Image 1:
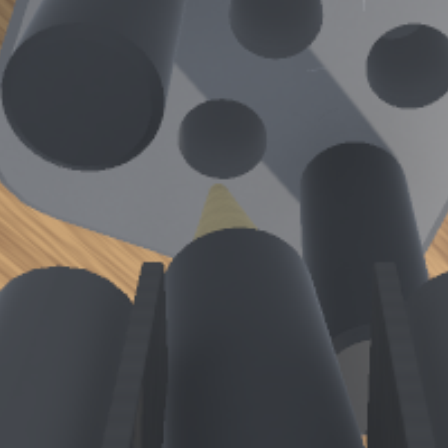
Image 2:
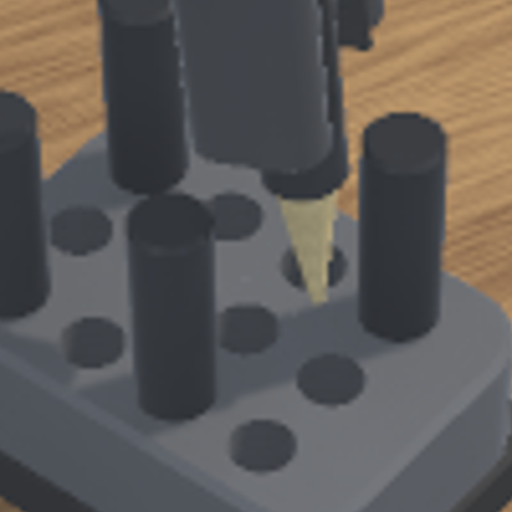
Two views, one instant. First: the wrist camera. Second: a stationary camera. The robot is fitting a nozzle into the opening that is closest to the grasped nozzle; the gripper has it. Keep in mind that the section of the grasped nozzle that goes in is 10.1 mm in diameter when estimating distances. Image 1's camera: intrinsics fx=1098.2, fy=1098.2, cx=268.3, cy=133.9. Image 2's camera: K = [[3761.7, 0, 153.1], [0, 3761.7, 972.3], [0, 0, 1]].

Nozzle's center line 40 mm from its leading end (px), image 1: (253, 399)

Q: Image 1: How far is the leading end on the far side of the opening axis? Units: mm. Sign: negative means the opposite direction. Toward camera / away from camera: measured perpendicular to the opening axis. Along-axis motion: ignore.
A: -2.4
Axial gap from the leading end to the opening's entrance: 17.3 mm
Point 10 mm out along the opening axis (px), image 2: (331, 336)
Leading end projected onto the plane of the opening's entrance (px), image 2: (317, 375)
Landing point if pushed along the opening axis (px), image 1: (224, 122)
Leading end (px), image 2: (317, 299)

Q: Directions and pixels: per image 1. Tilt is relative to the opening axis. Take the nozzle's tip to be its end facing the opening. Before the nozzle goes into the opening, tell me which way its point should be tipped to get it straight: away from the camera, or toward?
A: Toward
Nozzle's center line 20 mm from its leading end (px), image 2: (307, 195)
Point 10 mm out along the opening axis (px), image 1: (219, 178)
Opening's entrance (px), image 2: (331, 379)

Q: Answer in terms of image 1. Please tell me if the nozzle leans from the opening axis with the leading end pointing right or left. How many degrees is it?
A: Left, 5.5°
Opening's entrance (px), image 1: (222, 139)
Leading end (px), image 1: (218, 192)

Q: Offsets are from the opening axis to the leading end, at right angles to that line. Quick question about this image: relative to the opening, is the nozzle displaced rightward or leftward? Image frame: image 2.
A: It's displaced leftward.

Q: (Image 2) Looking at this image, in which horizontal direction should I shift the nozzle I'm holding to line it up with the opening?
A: To the right.
